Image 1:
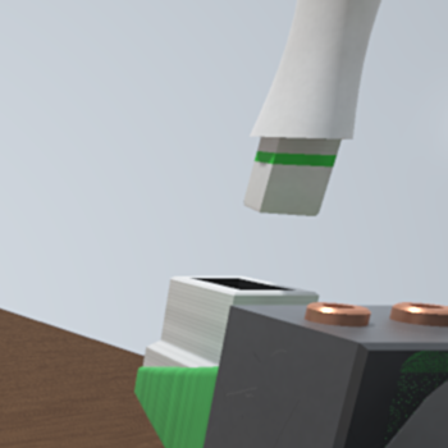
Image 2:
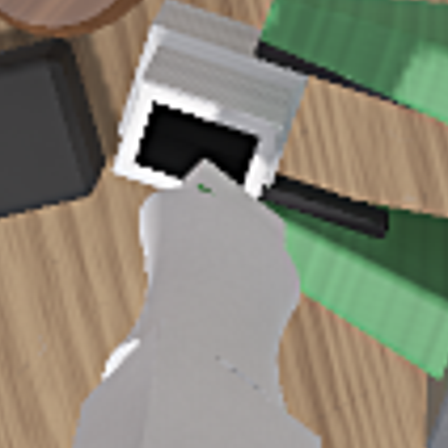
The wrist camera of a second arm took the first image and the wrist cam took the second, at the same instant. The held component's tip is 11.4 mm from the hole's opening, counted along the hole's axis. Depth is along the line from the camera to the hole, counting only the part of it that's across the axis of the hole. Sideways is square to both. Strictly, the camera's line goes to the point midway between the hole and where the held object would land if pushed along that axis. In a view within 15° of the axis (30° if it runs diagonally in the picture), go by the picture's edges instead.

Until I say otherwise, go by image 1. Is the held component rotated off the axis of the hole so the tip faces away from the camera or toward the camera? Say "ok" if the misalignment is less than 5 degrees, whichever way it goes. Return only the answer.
ok
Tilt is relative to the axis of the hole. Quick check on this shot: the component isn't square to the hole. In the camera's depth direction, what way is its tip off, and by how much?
Away from the camera, 3°
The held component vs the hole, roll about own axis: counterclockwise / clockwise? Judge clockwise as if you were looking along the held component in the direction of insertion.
Clockwise
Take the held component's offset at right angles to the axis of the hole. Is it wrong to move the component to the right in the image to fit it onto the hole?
Yes
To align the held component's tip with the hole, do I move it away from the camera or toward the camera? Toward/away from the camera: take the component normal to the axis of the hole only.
Away
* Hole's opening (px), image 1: (239, 283)
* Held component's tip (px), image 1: (277, 210)
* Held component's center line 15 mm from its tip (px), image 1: (309, 99)
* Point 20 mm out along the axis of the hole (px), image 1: (265, 149)
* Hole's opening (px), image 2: (196, 150)
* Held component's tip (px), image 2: (224, 210)
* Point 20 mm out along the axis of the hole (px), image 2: (166, 234)
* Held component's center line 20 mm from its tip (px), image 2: (214, 308)
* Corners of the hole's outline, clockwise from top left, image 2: (152, 100), (260, 136), (238, 200), (132, 163)
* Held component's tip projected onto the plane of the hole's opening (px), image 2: (237, 163)
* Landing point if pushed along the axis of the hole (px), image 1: (262, 288)
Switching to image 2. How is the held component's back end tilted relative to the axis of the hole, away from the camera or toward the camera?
Toward
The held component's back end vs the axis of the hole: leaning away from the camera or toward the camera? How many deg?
2 degrees toward
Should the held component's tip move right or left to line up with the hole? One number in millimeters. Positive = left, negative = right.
4.9
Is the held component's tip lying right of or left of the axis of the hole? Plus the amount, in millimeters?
4.9 mm right
